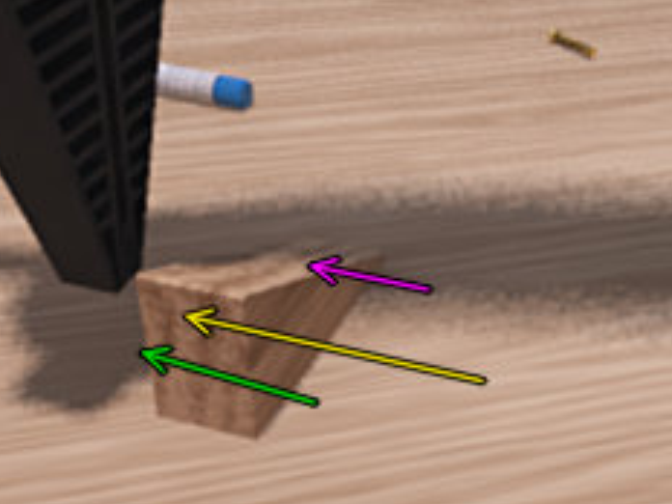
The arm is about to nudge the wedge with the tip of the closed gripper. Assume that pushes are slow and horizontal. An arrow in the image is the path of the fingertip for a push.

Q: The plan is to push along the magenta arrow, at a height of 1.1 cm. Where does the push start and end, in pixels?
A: From (428, 289) to (312, 266)

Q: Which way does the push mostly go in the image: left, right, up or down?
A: left

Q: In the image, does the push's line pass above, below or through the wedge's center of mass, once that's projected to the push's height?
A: Above it

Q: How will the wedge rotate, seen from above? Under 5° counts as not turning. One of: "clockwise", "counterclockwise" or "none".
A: counterclockwise
